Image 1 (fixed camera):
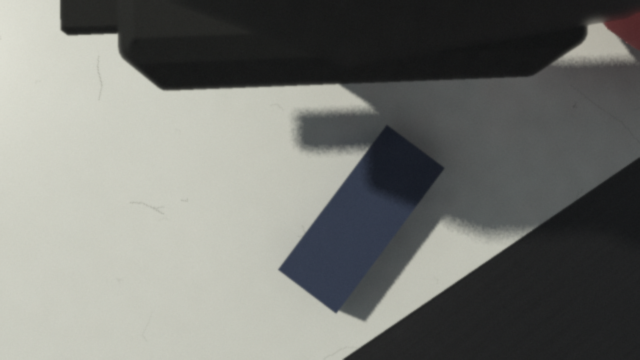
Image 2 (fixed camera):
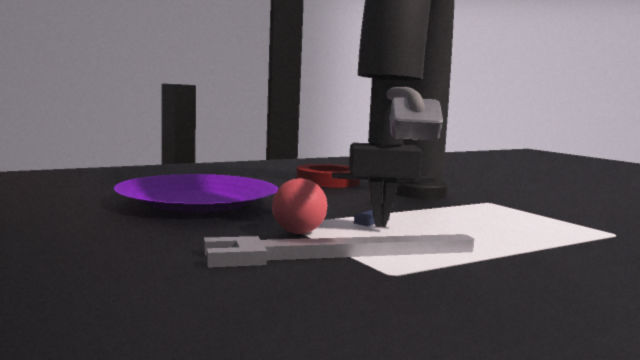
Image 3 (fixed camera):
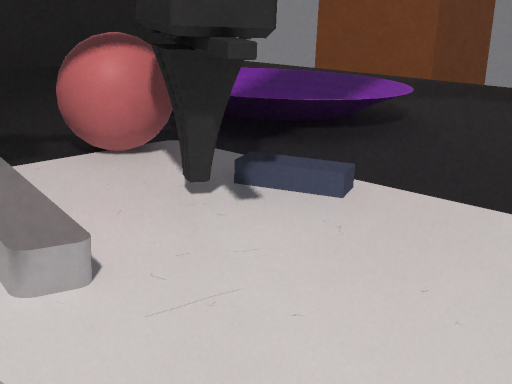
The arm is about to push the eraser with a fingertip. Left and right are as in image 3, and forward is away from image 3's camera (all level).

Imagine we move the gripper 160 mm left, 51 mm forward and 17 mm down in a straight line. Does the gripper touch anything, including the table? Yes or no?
Yes
